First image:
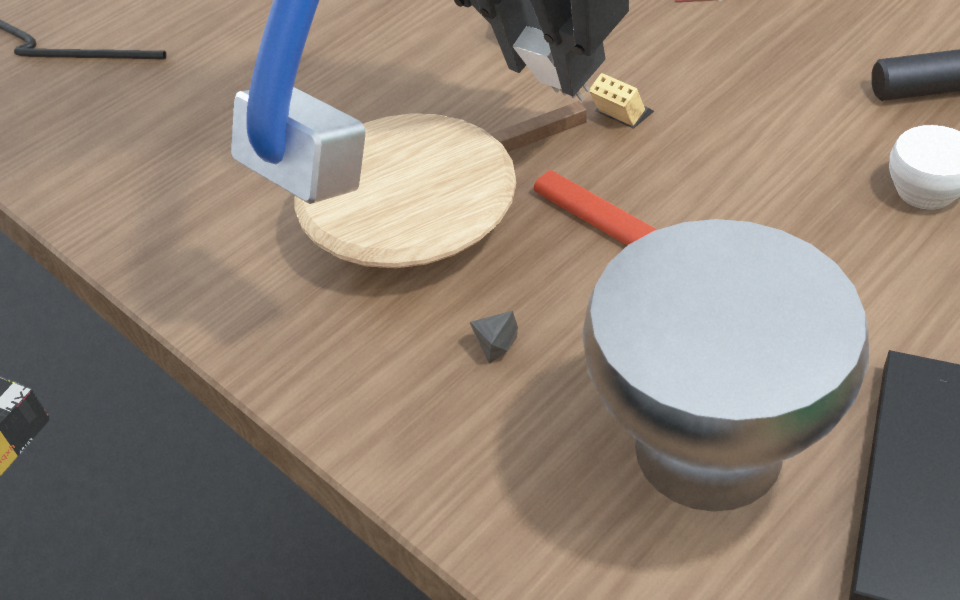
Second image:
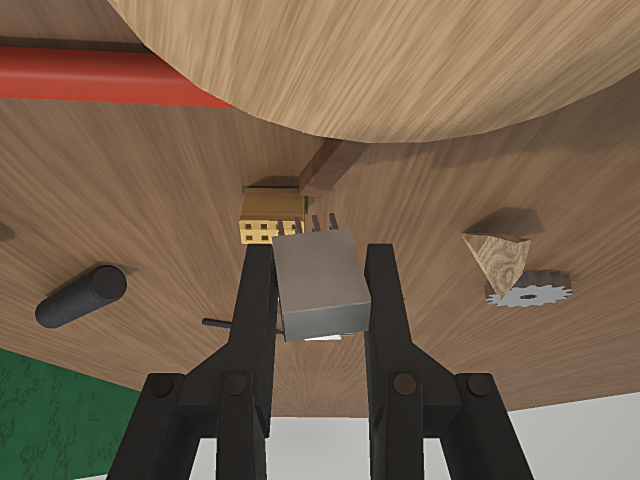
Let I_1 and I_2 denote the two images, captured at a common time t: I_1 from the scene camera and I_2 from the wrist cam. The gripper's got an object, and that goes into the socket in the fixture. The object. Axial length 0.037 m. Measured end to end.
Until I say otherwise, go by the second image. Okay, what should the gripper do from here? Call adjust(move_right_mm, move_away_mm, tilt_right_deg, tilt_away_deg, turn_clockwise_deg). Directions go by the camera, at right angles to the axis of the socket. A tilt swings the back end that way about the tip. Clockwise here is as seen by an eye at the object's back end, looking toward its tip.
adjust(-10.2, 13.1, -9, 3, 1)
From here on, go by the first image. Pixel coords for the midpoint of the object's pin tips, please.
(572, 90)
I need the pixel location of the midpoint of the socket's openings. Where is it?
(612, 89)
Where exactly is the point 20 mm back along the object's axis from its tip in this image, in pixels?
(553, 64)
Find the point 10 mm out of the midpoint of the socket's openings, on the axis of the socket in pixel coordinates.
(607, 77)
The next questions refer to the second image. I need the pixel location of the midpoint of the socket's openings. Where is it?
(272, 232)
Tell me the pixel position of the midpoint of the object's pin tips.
(305, 224)
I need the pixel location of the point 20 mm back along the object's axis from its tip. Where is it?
(316, 272)
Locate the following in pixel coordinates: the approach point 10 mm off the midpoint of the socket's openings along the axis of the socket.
(269, 254)
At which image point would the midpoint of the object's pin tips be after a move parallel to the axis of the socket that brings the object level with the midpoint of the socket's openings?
(306, 204)
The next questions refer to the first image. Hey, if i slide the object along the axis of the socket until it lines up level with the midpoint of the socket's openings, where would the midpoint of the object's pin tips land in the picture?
(578, 101)
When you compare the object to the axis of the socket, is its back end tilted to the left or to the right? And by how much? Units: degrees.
left, 7°
